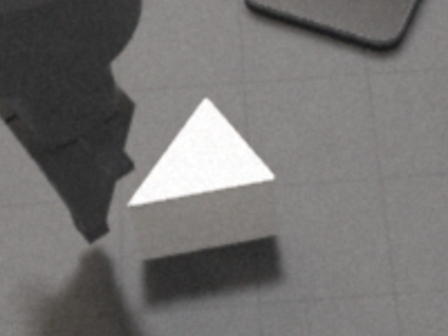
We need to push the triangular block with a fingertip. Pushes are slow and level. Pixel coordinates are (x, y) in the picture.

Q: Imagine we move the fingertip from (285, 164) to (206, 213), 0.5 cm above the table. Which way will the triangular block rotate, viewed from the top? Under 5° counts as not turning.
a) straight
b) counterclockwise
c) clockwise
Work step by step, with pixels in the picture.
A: In the picture, it goes mostly left.
The center of mass is at (207, 189). Projected to the push's height, it's at (210, 211).
The push's line passes through the center of mass.
Pushing left, through the center of mass, slides it with almost no turn.
Answer: a
